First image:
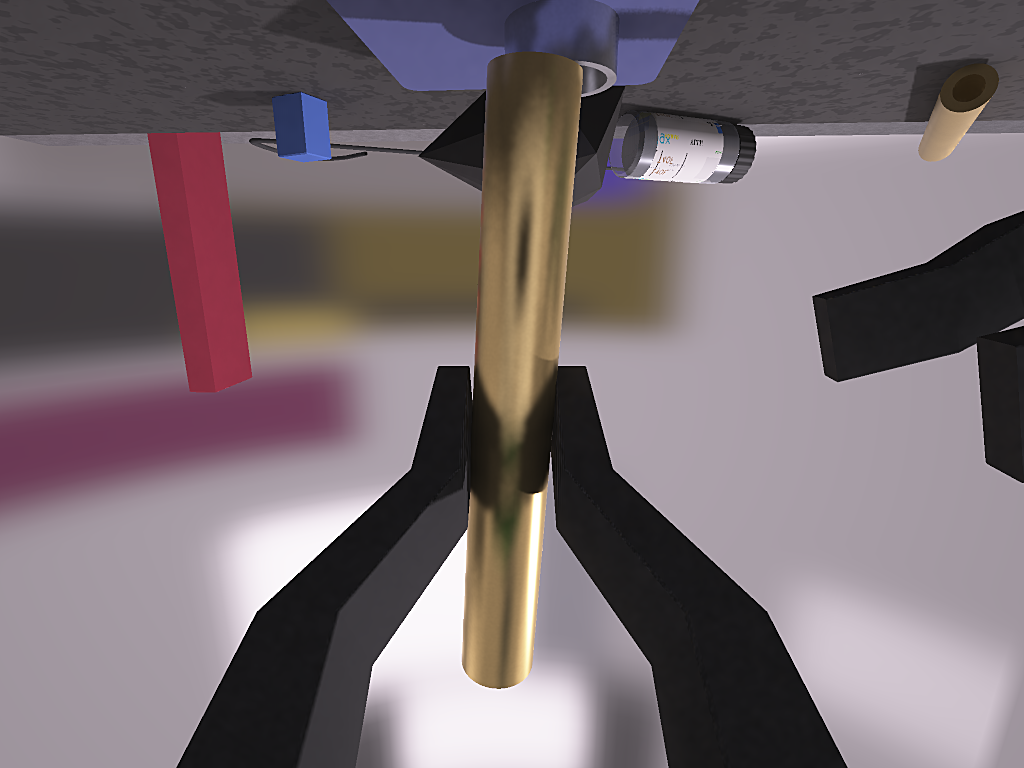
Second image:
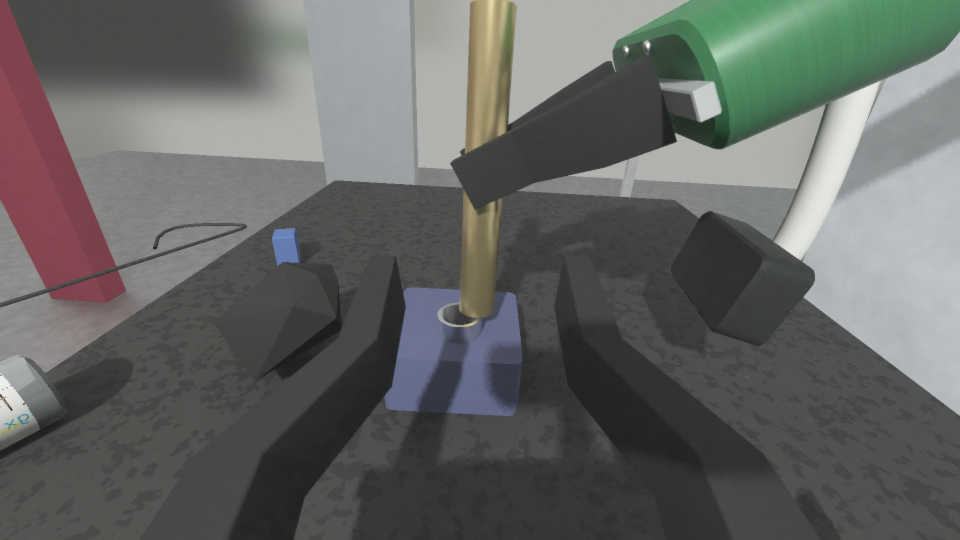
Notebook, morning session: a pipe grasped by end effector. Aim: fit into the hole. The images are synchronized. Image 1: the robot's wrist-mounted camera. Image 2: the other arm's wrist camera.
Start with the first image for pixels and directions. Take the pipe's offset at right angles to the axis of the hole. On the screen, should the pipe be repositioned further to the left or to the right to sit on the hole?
It should be repositioned further to the right.

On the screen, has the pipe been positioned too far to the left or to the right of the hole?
It has been positioned too far to the left.

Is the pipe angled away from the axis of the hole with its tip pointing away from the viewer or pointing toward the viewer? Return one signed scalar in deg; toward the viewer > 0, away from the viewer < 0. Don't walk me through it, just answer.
0

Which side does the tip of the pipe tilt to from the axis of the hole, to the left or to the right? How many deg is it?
Right, 3°

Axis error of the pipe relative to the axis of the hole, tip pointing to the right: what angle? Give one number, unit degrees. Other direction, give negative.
3

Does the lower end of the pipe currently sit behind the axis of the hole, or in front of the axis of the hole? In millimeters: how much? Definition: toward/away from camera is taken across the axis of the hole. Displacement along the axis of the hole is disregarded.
In front, 8.5 mm

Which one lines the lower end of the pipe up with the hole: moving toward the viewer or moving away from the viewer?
Away
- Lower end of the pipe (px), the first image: x=535, y=71
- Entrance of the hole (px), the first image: x=560, y=81
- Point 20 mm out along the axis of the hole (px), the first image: x=557, y=183
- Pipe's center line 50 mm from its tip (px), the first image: x=518, y=326
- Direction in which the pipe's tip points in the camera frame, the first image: [0.06, -0.97, -0.24]
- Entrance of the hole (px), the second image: x=459, y=314
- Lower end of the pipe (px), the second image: x=476, y=308
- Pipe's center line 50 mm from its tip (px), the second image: x=481, y=218
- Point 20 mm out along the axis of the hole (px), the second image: x=460, y=280
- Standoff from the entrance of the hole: 0.7 mm
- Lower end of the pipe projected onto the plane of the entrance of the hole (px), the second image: x=476, y=310
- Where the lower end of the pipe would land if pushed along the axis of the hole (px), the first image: x=535, y=67
